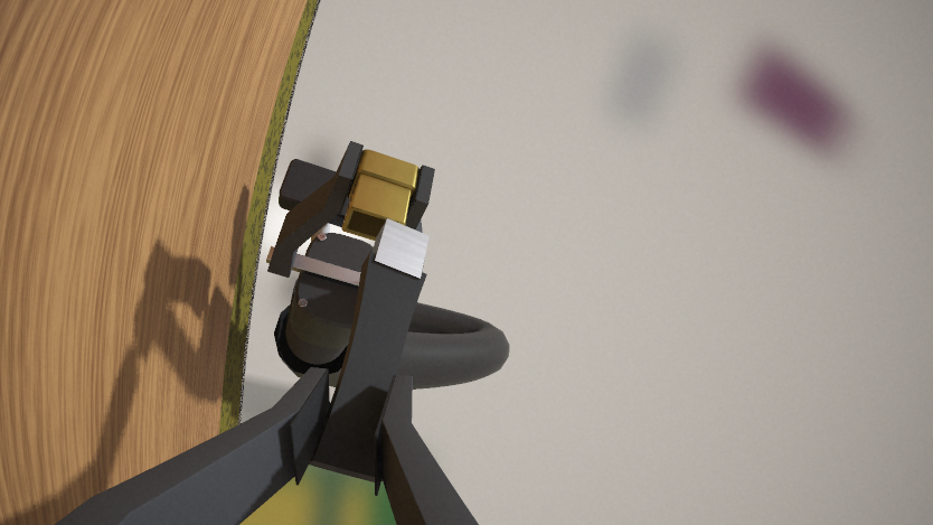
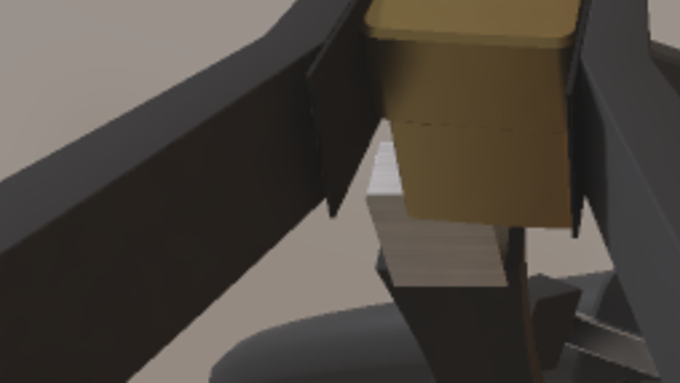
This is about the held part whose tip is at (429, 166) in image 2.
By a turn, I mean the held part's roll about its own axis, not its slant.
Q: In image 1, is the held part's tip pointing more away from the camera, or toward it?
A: away
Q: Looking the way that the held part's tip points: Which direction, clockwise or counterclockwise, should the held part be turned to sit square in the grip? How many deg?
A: counterclockwise, 25°
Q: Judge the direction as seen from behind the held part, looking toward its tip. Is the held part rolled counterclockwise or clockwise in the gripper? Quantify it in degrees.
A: clockwise, 25°
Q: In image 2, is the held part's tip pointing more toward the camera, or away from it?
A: toward
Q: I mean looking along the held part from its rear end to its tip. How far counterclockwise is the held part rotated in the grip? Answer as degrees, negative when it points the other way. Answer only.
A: -25
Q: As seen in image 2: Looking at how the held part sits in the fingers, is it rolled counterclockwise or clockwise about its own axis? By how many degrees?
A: counterclockwise, 25°
